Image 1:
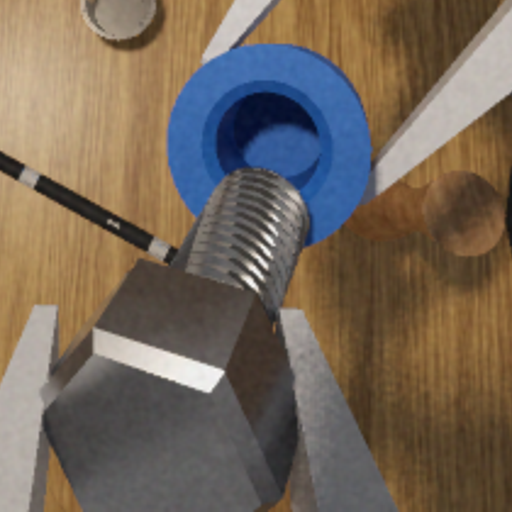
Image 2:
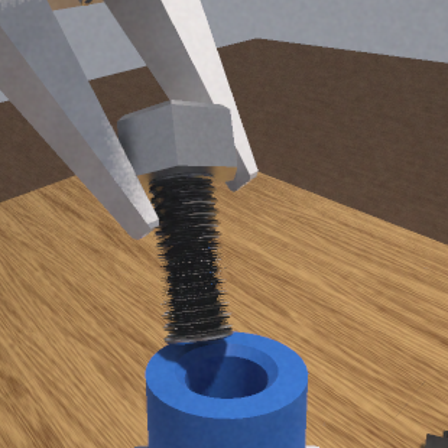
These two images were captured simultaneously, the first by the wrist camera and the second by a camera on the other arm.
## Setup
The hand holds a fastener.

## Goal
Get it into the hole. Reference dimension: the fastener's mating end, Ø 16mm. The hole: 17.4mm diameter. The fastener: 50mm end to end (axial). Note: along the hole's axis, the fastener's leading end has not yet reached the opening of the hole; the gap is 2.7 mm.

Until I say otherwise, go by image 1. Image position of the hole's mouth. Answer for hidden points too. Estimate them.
[266, 146]

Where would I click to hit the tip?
[260, 210]

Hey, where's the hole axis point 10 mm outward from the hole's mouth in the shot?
[259, 154]

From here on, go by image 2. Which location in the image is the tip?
[199, 338]

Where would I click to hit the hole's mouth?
[226, 368]

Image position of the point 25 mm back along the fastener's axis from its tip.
[186, 226]

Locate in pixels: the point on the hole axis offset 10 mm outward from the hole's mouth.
[226, 323]

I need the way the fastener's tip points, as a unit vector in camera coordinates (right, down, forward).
[0.11, 0.98, -0.13]

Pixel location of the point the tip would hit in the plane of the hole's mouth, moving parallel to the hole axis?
[199, 350]

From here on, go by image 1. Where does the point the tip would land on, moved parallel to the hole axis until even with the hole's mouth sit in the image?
[262, 206]

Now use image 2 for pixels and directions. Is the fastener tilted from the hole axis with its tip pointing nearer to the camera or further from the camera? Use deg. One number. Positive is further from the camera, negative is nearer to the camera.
-21

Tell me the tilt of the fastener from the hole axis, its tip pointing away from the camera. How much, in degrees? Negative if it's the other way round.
-21

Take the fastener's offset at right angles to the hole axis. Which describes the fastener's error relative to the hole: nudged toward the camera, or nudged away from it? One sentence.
It's nudged away from the camera.

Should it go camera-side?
Yes.

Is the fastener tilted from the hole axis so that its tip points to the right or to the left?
Right

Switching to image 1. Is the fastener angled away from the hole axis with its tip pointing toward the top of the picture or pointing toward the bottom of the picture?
Up

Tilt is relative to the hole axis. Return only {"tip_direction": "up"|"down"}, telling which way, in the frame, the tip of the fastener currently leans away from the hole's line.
{"tip_direction": "up"}
